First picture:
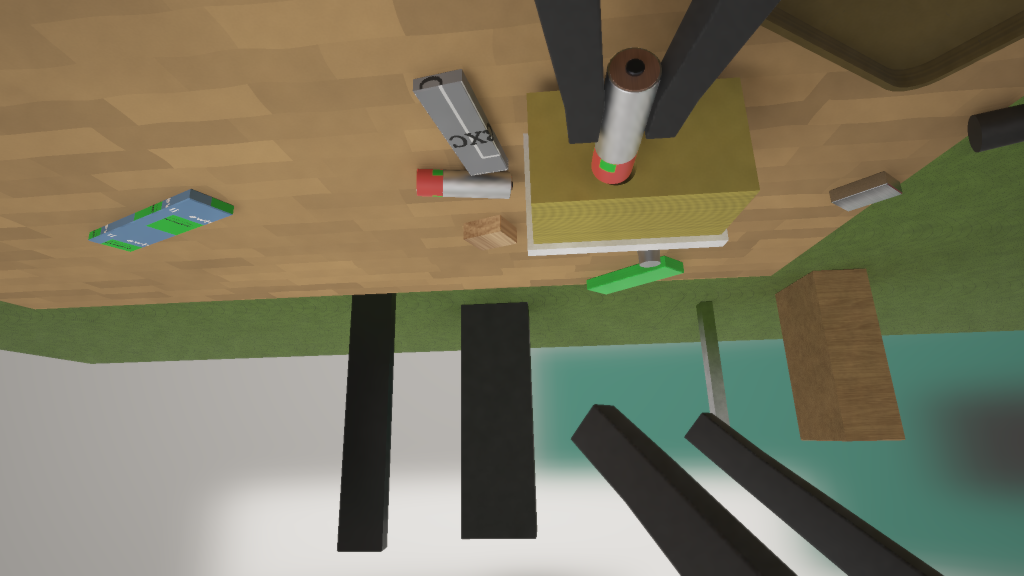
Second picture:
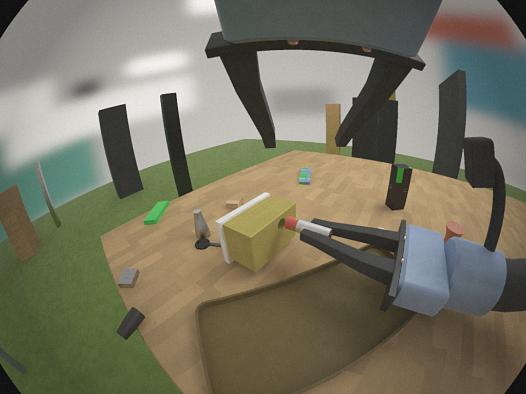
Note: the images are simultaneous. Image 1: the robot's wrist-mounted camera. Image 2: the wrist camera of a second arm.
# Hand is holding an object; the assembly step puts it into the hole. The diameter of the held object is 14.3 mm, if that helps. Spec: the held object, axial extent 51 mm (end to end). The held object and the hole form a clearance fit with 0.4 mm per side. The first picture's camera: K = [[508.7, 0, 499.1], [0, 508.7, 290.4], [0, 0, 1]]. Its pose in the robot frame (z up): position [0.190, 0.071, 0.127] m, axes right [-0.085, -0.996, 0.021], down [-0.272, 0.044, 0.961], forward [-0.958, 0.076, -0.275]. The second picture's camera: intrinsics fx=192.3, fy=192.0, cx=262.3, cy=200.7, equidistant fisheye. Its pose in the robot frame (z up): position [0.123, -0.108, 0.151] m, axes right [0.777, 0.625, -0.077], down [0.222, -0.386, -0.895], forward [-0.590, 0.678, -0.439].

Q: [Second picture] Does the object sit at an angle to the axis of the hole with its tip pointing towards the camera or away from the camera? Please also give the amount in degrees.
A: 0°
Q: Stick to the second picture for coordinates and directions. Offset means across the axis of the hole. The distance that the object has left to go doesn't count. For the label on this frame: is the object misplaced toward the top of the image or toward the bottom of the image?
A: Top
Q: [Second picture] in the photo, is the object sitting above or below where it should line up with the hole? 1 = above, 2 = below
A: 1
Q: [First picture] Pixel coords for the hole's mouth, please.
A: x=615, y=166
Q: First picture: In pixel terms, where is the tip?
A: x=611, y=166
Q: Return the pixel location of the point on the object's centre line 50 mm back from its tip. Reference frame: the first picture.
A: x=634, y=69
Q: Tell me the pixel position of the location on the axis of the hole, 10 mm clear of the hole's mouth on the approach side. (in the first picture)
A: x=619, y=152
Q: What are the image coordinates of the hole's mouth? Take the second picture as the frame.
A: x=281, y=224
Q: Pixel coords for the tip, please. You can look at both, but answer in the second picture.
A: x=287, y=222
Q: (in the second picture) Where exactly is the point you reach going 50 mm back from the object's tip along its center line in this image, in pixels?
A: x=330, y=235
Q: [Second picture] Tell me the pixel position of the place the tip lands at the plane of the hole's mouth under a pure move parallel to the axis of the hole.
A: x=282, y=220
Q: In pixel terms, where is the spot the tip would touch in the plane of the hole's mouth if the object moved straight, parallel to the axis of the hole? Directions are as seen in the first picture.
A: x=609, y=175
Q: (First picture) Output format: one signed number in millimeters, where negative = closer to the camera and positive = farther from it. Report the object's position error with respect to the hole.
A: -4.0
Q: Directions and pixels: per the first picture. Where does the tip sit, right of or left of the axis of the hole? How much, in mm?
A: Left, 1.5 mm
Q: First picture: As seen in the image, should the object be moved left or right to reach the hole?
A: Right
